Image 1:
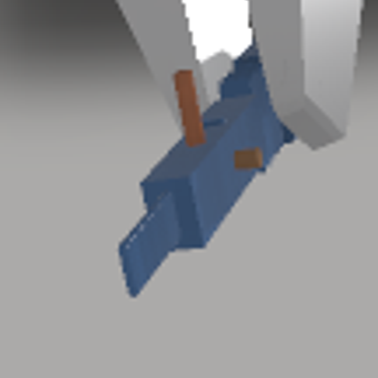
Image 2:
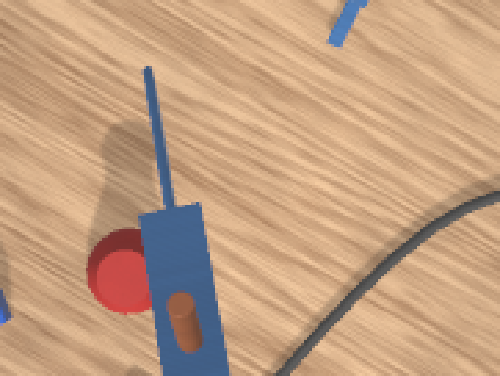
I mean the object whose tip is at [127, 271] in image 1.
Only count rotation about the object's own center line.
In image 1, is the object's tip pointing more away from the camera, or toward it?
toward

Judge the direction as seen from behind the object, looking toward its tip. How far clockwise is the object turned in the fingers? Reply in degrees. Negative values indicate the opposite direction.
-14
